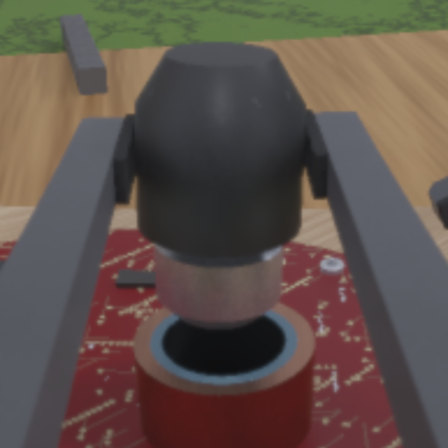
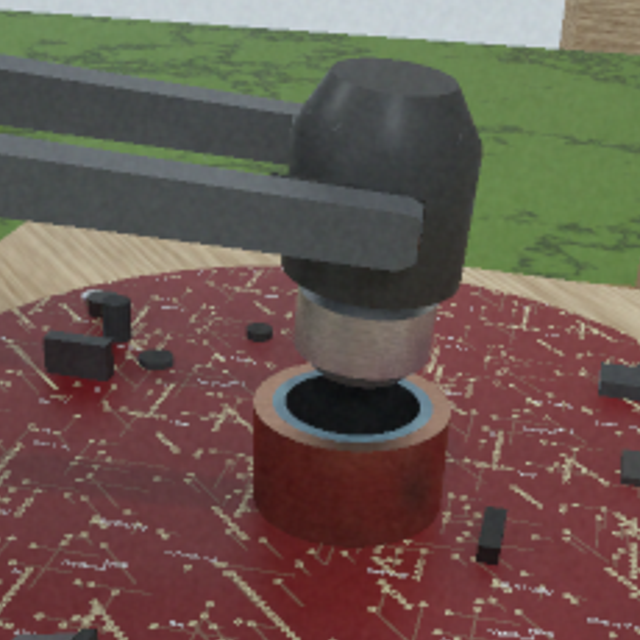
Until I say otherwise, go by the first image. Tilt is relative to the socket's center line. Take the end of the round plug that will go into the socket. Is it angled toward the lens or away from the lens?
Toward the lens

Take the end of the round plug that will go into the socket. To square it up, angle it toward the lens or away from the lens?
Away from the lens

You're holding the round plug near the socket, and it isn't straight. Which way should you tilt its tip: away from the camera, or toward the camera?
away

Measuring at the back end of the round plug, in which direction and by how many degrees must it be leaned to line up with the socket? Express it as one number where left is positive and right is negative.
+2°

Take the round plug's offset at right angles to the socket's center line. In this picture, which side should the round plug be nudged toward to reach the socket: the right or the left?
It should be nudged toward the right.

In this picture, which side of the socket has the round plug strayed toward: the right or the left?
It has strayed toward the left.
